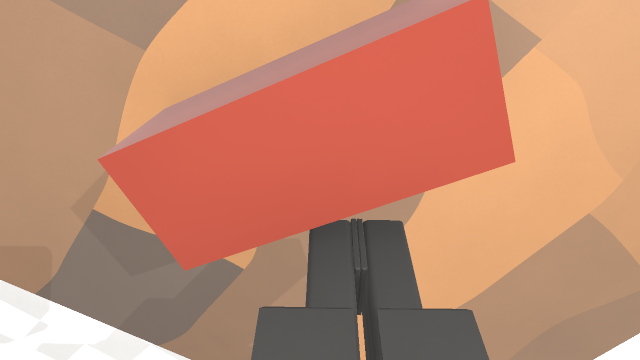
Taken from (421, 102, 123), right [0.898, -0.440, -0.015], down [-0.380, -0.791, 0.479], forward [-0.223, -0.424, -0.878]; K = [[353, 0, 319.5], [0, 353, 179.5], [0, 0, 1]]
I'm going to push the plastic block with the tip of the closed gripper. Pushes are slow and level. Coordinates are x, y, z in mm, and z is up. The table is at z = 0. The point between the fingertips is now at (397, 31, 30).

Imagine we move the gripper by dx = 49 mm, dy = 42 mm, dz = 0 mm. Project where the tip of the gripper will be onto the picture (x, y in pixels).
(465, 56)

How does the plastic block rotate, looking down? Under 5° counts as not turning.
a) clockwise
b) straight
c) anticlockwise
c

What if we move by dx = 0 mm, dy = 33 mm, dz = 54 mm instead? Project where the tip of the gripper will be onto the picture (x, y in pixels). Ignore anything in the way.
(295, 309)
